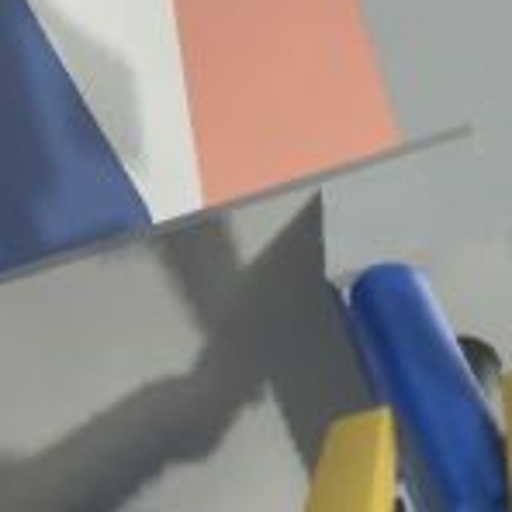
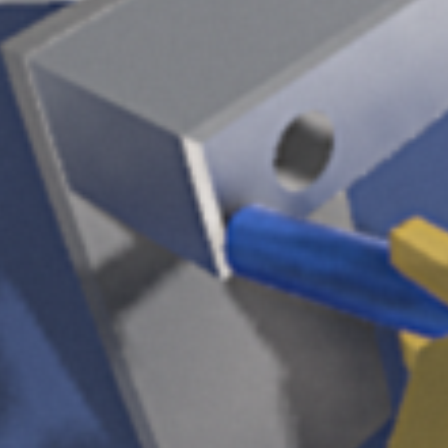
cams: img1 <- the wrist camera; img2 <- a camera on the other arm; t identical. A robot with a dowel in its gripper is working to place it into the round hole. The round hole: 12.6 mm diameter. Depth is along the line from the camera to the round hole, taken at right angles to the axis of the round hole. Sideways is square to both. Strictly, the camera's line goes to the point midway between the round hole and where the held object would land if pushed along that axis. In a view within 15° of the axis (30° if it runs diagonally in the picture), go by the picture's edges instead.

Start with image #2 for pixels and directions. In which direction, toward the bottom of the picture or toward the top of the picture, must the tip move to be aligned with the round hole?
up
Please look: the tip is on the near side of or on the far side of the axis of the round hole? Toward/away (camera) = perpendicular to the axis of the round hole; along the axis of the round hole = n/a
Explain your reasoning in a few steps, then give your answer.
Image #2: tip at (244, 239), round hole at (304, 150)
Image #1: tip at (386, 295), round hole at (457, 375)
Let g be the gap along the axis, d the offset away from image #2's camera, and s the offset downward in image #2
s ≈ 15.6 mm
In image #2 it looks -2.8 mm out along the axis: 0.76 g + 0.65 d - 0.03 s = -2.8
In image #1 it looks -6.4 mm across the axis (right is positive): -0.74 d - 0.68 s = -6.4
Solving: g = 1.8 mm, d = -5.7 mm
So: near side
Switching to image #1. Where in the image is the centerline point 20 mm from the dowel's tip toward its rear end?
(418, 368)
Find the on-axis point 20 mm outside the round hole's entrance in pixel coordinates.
(476, 447)
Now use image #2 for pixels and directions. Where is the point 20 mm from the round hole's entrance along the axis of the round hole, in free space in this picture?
(403, 195)
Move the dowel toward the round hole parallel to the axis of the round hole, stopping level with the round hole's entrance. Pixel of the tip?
(235, 234)
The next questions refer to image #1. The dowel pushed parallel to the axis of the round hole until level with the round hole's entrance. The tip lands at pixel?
(385, 290)
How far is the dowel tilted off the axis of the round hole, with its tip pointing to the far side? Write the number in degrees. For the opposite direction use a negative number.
-4
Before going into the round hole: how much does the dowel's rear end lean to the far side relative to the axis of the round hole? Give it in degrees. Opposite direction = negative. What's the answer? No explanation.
4
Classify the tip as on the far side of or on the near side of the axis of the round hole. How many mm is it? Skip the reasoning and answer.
15.0 mm to the near side
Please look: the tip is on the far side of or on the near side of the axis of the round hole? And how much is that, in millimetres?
15.0 mm to the near side
